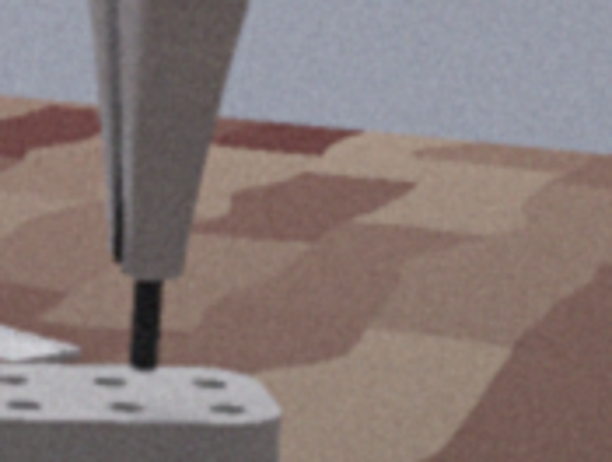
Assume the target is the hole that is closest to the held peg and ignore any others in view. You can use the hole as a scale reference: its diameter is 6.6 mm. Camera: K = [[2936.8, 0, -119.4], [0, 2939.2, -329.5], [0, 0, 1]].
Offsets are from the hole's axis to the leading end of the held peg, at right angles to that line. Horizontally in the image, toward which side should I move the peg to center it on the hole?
The left.

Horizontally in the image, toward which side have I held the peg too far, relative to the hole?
The right.
